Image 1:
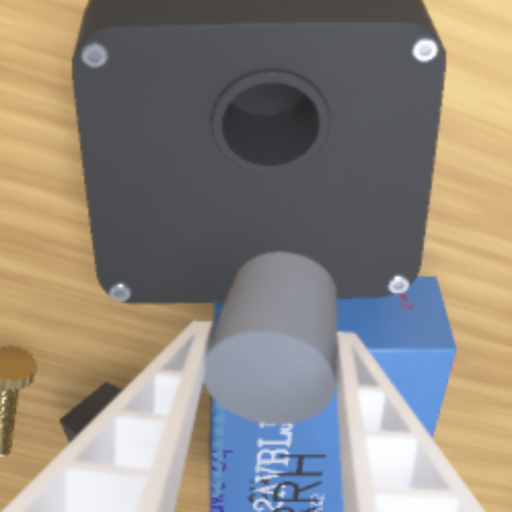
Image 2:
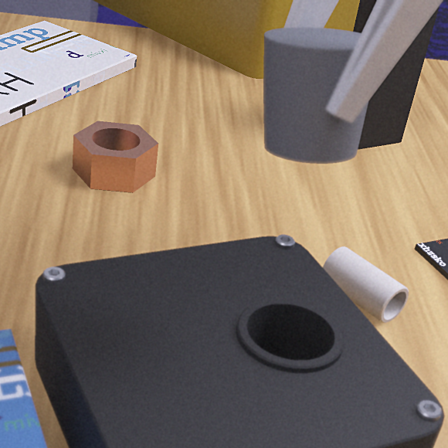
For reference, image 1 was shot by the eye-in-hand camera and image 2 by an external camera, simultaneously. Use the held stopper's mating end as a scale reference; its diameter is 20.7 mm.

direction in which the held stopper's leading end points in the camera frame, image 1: [0.14, -0.63, 0.77]
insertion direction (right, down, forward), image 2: [-0.12, 0.80, 0.59]
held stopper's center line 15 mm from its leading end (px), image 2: [317, 74]
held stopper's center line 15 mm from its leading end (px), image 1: [274, 350]
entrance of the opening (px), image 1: [271, 125]
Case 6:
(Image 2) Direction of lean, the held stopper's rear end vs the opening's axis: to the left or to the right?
left
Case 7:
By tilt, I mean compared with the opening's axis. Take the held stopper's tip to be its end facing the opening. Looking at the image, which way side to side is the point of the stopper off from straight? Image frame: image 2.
Right
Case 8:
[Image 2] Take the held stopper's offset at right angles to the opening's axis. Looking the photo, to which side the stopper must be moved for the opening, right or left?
Right
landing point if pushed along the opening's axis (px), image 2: [270, 334]
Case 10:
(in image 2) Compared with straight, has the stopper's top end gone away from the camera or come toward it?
Away
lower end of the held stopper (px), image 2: [310, 149]
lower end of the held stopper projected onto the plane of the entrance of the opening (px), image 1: [270, 146]
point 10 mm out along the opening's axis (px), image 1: [273, 150]
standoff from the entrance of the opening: 48.8 mm
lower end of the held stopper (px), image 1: [284, 292]
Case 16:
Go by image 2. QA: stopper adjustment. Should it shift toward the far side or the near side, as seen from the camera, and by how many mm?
Far side, 3.0 mm
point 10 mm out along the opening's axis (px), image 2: [298, 297]
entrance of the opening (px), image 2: [290, 330]
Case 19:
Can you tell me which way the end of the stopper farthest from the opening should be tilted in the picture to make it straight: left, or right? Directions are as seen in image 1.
Right
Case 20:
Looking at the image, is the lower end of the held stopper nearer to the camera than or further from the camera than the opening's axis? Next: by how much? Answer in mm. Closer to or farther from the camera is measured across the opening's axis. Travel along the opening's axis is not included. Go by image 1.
5.3 mm further
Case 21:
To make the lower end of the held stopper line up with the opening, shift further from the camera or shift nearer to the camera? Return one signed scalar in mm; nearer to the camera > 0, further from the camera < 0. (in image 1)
5.3
